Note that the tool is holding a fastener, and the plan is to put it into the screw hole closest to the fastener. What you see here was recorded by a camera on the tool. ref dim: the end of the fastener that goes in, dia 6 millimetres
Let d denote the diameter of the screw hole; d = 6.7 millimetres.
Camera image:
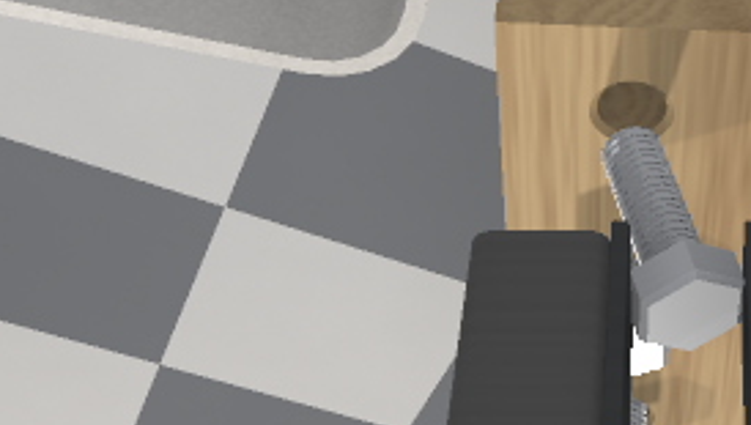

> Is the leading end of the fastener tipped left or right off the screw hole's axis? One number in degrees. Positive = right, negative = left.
-16.1

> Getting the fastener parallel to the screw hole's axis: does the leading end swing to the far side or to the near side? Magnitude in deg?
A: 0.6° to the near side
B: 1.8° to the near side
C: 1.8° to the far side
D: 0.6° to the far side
B

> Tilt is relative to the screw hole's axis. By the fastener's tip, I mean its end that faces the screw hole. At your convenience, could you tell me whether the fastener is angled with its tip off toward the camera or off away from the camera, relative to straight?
Away

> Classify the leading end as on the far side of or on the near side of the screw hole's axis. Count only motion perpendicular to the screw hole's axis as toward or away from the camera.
Far side

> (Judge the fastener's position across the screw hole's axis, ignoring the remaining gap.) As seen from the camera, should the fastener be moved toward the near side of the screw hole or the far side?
near
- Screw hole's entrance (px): (631, 112)
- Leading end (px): (629, 148)
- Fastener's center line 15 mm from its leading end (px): (672, 260)
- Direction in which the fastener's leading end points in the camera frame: [-0.28, -0.68, 0.68]
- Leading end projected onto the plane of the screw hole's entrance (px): (630, 133)
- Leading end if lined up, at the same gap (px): (631, 127)
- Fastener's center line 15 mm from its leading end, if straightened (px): (625, 266)
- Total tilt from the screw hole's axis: 16.2°
